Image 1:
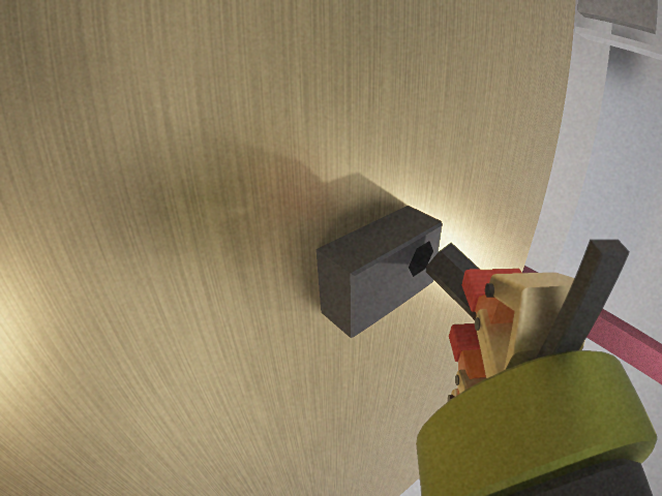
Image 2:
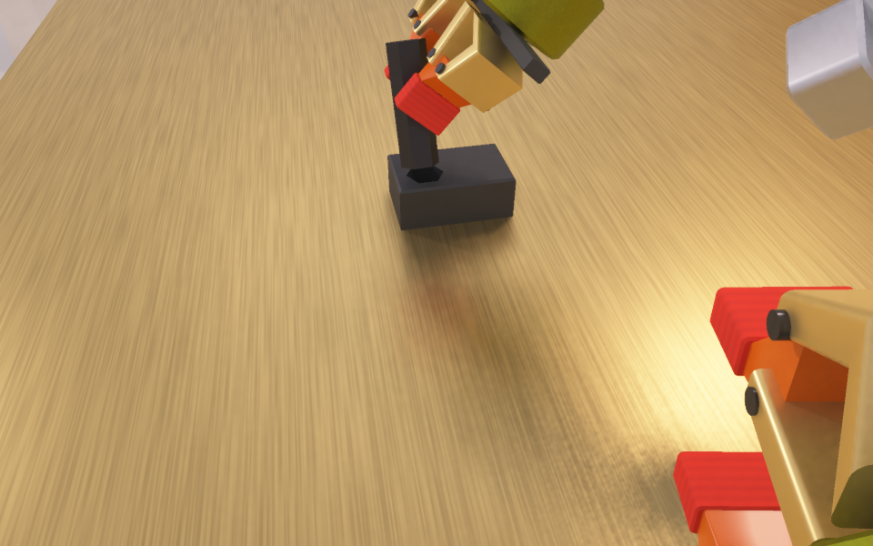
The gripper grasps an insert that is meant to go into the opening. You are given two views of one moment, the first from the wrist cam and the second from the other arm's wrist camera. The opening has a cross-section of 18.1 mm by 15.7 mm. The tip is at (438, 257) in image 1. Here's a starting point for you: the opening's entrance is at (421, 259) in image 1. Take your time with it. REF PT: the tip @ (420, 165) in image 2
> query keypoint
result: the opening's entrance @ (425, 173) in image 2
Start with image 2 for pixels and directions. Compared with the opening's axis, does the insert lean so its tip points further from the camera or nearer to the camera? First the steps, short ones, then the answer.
If it were straight, the insert would be seen about 59° from end-on
It's seen about 79° from end-on
Its tail end leans 79 - 59 = 20° further from the camera, so its tip points nearer to the camera
=> nearer
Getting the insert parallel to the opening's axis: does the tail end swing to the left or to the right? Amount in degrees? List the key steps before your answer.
Tip at (420, 165)
50 mm back along its center line: (406, 52)
If it were straight, that would be at (418, 60)
The difference has a component of 12.2 px to the left
At about 2.34 px/mm, that's 12.2 / 2.34 = 5.2 mm
Its tail end leans asin(5.2 / 50) = 6° that way, so its tip points to the right
=> right, 6°
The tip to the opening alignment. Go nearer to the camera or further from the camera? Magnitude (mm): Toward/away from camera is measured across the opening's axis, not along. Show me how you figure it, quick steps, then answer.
Image 2: tip at (420, 165), opening at (425, 173)
Image 1: tip at (438, 257), opening at (421, 259)
Let g be the gap along the axis, d the offset away from image 2's camera, and s the offset to the right in image 2
s ≈ -2.2 mm
In image 2 it looks 3.9 mm out along the axis: 0.85 g + 0.52 d = 3.9
In image 1 it looks -4.4 mm across the axis (down is positive): 0.86 d + 0.5 s = -4.4
Solving: g = 6.9 mm, d = -3.8 mm
=> further, 3.8 mm
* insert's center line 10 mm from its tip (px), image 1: (454, 272)
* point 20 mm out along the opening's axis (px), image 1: (457, 280)
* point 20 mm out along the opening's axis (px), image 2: (424, 135)
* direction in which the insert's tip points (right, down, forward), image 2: [0.11, 0.93, 0.35]
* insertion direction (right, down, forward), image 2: [0.00, 0.77, 0.64]
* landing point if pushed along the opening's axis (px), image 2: (420, 177)
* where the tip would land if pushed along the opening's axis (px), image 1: (426, 250)
